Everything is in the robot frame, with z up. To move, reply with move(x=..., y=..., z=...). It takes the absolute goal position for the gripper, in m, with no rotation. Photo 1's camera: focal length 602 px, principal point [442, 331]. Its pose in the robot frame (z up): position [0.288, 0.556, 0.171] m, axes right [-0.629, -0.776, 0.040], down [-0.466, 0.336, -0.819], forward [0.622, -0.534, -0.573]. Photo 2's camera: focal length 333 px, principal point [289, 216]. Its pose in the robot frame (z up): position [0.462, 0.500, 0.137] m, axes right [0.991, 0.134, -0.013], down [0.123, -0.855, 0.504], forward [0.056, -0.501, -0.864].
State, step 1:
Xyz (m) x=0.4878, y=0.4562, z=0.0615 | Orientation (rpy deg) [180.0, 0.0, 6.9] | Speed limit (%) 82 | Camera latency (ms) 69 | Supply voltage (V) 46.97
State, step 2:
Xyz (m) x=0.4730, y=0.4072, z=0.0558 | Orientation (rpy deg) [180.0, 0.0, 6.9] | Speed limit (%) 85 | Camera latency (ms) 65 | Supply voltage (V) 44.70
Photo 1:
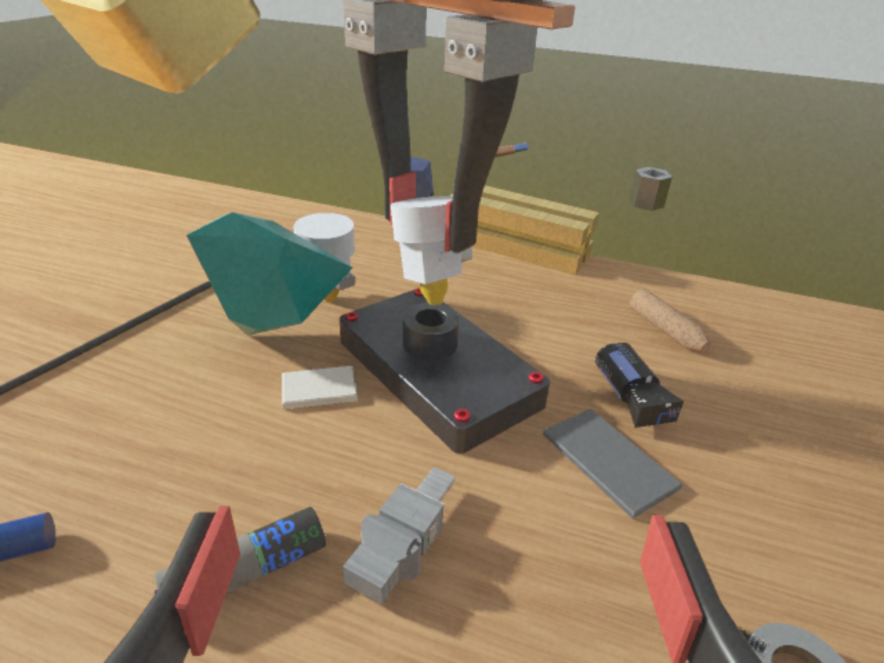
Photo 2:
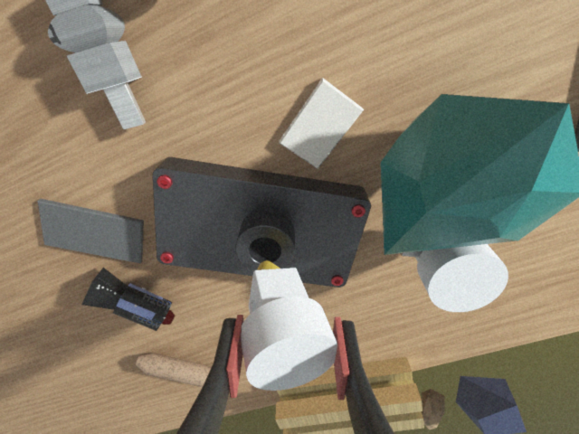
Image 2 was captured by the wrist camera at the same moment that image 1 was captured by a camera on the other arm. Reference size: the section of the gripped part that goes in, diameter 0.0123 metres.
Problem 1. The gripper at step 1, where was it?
x=0.4878, y=0.4562, z=0.0615
